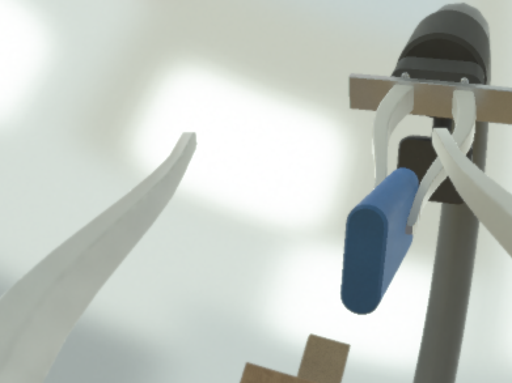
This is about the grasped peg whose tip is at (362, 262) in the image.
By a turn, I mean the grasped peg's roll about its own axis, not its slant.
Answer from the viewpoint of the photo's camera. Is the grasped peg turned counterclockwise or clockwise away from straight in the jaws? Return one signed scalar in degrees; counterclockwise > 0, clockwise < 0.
0
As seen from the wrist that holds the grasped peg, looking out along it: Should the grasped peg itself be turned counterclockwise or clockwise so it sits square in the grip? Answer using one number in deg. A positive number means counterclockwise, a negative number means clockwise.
0
